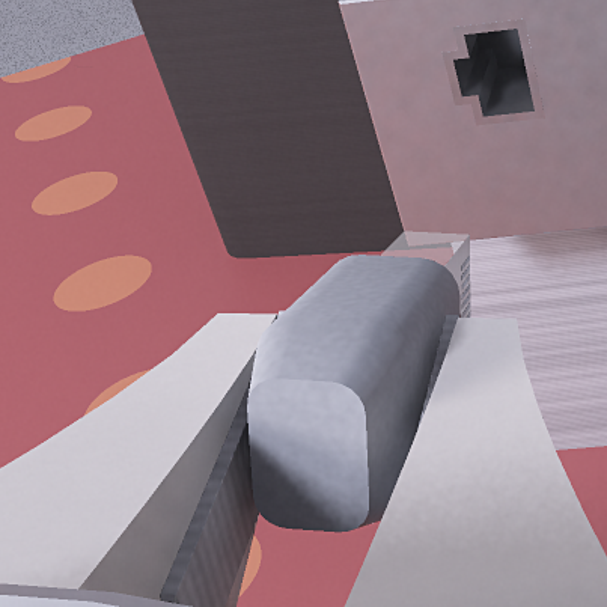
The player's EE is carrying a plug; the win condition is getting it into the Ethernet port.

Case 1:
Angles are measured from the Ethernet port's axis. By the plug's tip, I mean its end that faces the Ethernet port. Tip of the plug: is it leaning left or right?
Right.
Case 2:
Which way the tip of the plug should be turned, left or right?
It should be turned to the left.
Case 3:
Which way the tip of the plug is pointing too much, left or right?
It points too much to the right.
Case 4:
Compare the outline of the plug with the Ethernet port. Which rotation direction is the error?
Clockwise
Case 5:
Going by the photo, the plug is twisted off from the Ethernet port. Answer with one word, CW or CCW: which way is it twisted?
CW
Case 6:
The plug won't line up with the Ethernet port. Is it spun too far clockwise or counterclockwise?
It's spun 8° too far clockwise.
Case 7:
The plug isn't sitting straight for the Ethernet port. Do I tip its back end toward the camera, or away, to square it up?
Away
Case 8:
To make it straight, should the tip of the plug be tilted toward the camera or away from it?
The tip should be tilted 14° toward the camera.
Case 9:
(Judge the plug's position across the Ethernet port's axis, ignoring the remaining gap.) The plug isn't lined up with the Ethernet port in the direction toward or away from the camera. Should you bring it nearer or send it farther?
Nearer
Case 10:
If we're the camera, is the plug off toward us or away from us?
away from us
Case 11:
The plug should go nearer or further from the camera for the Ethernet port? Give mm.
Nearer, 1.8 mm.
